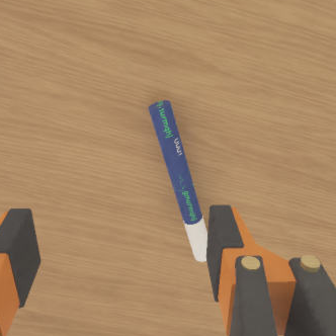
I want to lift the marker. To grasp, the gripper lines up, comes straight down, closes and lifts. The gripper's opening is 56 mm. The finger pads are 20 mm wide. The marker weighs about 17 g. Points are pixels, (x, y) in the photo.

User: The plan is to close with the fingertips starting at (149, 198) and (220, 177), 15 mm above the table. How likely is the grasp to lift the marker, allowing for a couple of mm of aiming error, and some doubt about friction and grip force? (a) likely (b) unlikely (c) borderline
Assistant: b
